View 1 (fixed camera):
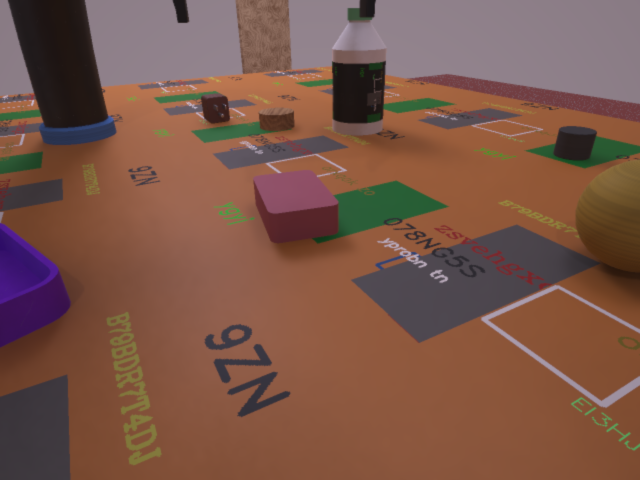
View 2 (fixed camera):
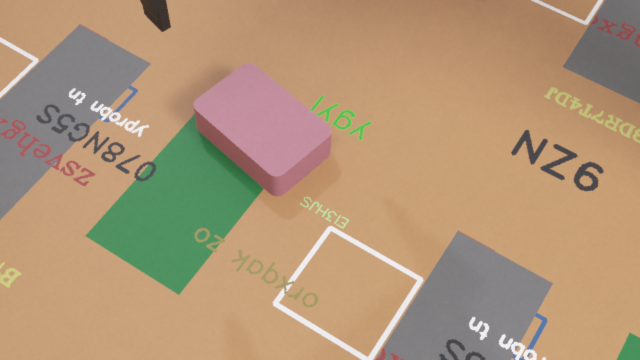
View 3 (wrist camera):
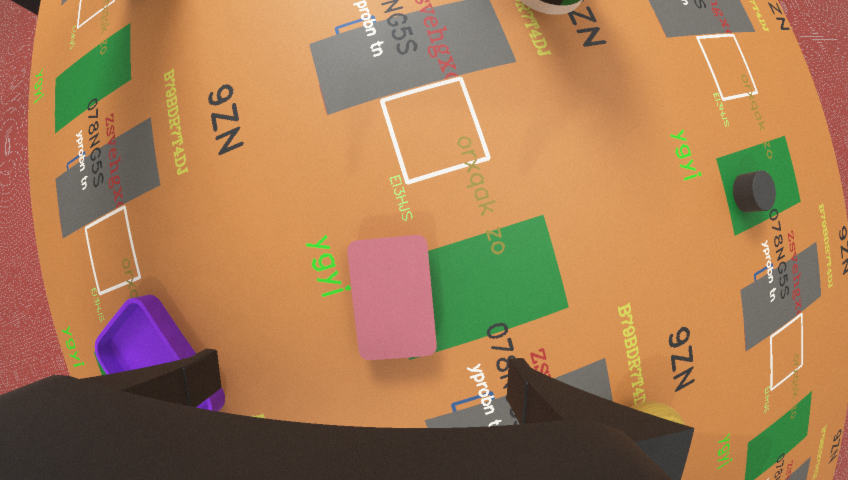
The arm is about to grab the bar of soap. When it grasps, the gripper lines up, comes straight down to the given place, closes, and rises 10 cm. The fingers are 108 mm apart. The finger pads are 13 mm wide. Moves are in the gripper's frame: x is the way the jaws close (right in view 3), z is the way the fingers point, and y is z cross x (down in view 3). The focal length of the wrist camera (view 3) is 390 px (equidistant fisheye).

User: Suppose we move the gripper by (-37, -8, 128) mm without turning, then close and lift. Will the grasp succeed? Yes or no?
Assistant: No

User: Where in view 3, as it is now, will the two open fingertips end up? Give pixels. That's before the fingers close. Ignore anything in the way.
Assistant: (260, 296) and (412, 300)

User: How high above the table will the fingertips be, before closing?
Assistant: 12 mm

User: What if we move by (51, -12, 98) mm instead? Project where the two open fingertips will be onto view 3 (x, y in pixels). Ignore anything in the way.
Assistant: (377, 302) and (555, 300)

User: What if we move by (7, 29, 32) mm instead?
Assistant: (271, 406) and (504, 411)

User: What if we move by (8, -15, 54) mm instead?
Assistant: (282, 308) and (501, 310)

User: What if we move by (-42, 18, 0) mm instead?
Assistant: (148, 394) and (391, 424)

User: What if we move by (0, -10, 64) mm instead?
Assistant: (275, 312) and (481, 315)

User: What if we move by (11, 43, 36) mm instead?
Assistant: (285, 428) and (508, 433)

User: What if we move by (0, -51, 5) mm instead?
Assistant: (218, 236) and (508, 236)

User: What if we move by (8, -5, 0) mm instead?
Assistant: (235, 359) and (528, 366)
